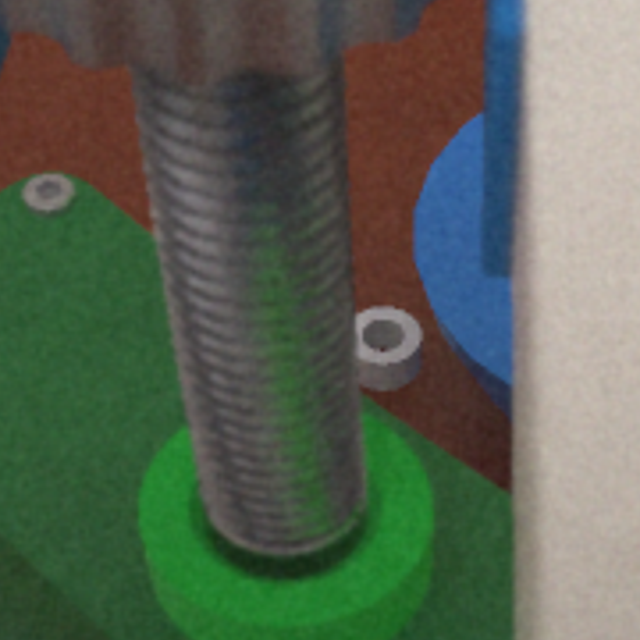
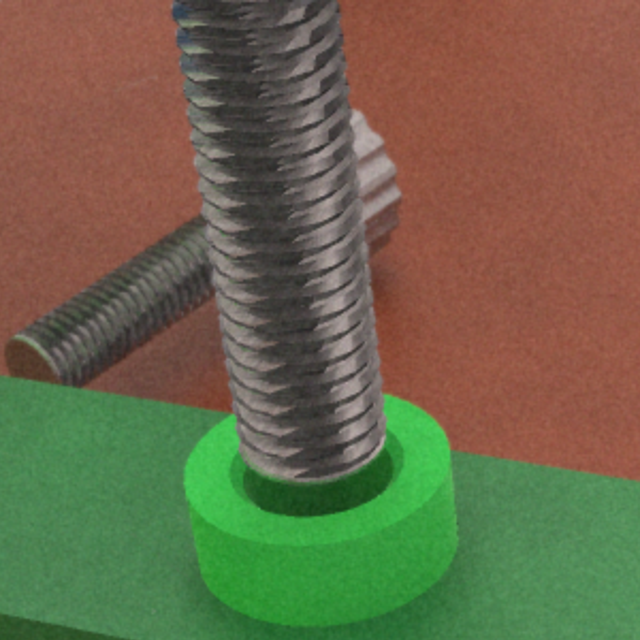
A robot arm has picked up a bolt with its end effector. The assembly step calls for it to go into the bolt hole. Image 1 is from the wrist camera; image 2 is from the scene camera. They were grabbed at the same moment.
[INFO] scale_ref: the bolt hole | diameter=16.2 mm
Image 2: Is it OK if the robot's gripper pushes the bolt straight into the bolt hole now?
Yes. It's lined up and straight, so slide it straight in.
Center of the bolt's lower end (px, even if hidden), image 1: x=283, y=494
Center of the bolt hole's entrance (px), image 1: x=284, y=506
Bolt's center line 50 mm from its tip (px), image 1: x=246, y=162
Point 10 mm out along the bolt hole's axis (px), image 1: x=279, y=454
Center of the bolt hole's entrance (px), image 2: x=316, y=463
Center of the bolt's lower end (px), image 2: x=314, y=445
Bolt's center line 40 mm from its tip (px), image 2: x=267, y=98
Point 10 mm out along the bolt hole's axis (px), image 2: x=305, y=385
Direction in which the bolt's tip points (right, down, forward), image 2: [0.07, 0.73, 0.67]
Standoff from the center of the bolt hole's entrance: 2.4 mm
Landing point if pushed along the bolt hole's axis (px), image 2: x=316, y=463
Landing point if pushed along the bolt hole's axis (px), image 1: x=285, y=506
